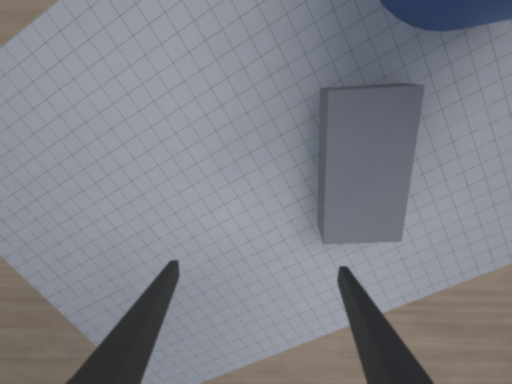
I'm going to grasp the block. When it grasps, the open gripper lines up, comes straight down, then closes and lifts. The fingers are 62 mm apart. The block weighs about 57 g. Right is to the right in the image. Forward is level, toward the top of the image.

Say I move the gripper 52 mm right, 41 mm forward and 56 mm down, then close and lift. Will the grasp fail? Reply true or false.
false

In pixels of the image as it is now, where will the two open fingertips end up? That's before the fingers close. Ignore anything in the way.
(302, 134) and (425, 138)
